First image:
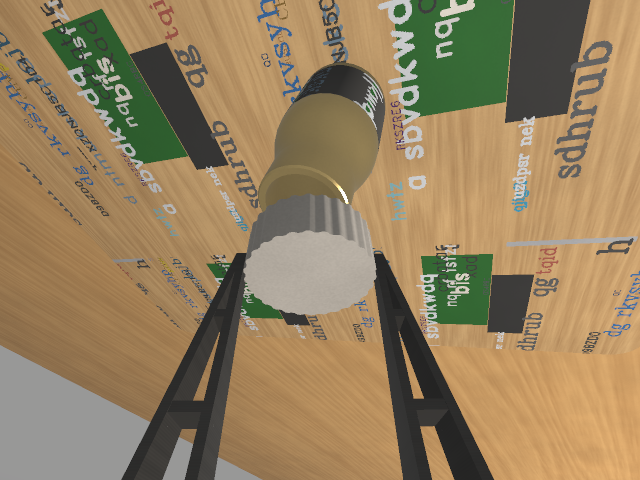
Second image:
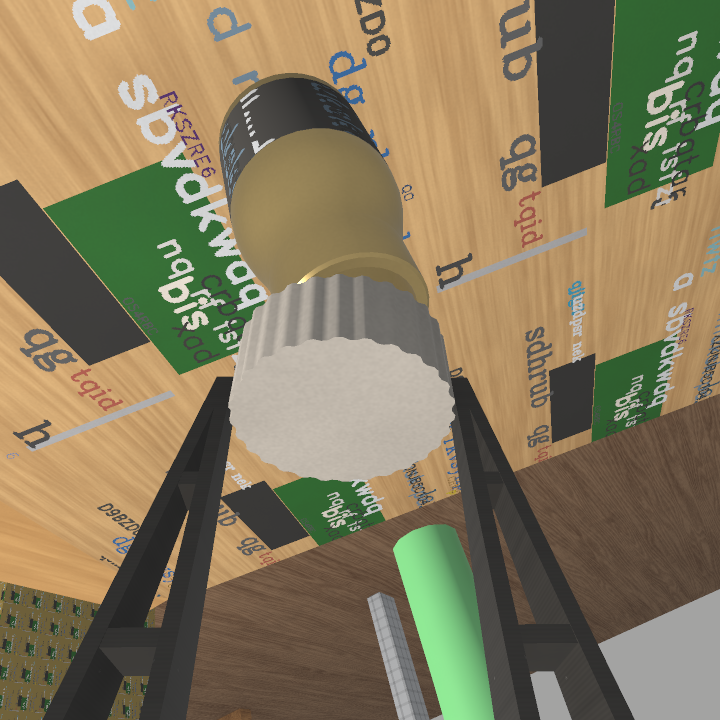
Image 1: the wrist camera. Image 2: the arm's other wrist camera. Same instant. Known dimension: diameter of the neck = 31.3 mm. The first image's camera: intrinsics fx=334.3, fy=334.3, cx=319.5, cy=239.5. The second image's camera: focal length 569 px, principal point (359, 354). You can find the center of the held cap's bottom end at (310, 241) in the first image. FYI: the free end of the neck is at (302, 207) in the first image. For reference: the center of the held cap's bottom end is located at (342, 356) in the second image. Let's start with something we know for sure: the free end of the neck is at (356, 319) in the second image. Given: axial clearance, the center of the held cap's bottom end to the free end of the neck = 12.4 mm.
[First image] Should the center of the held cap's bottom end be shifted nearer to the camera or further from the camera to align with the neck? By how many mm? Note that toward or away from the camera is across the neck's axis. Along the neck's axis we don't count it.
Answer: Nearer, 1 mm
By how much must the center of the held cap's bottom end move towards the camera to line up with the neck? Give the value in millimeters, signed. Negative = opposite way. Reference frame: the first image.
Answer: 1
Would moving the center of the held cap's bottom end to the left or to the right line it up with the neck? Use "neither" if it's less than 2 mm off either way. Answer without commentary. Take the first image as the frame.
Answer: Left
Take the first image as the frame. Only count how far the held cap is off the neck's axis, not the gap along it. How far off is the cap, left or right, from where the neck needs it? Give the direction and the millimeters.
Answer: 6 mm right
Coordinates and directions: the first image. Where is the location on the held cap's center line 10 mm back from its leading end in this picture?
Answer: (310, 266)
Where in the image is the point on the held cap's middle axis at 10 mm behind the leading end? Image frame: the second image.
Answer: (342, 397)
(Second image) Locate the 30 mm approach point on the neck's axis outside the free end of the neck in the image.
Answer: (400, 435)
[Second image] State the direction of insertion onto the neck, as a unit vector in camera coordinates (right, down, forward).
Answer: [-0.25, -0.68, 0.69]
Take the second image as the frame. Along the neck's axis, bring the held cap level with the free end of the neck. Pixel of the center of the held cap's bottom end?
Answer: (328, 312)
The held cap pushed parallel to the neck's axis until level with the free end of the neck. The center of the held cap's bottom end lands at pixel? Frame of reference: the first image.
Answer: (319, 216)
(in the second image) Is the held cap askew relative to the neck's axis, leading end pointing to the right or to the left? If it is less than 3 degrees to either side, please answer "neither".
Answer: Right
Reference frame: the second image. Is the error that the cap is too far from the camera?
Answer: No
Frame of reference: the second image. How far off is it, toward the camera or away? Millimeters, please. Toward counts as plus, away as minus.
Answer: +4 mm
